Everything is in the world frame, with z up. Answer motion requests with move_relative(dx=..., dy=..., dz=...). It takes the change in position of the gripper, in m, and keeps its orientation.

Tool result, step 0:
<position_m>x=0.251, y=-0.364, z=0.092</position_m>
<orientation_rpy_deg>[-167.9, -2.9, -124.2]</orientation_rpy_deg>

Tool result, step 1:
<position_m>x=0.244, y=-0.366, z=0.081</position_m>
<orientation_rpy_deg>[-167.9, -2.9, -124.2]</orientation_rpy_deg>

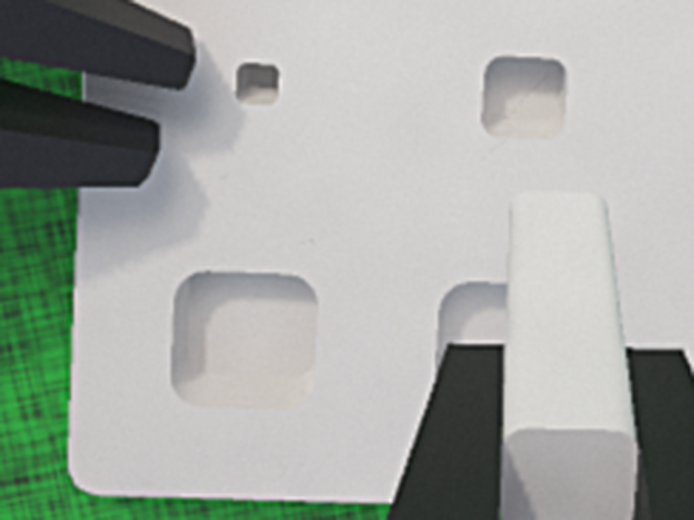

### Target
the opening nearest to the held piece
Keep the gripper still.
move_relative(dx=0.000, dy=0.000, dz=0.000)
